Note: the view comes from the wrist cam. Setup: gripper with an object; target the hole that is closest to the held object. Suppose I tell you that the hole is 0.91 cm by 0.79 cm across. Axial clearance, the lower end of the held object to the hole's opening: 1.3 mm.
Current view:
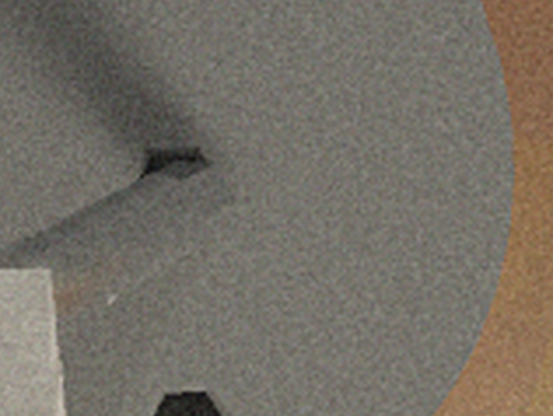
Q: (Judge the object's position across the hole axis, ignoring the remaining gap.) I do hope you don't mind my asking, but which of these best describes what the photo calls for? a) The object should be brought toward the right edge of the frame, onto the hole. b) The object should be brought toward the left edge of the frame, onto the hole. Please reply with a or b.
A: b
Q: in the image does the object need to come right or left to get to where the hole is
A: left
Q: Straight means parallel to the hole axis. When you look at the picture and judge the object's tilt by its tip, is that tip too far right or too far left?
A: The tip is too far right.
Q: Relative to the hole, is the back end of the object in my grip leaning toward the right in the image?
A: No
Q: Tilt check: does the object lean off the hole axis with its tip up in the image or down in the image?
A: Down
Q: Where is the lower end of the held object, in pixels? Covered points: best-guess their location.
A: (199, 196)
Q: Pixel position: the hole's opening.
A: (173, 193)
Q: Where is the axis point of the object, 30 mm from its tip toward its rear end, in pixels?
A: (76, 264)
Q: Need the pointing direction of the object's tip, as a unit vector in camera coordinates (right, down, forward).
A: [0.24, -0.29, 0.93]
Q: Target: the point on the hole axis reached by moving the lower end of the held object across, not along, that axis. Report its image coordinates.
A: (172, 196)
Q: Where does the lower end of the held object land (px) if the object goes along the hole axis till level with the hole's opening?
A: (200, 193)
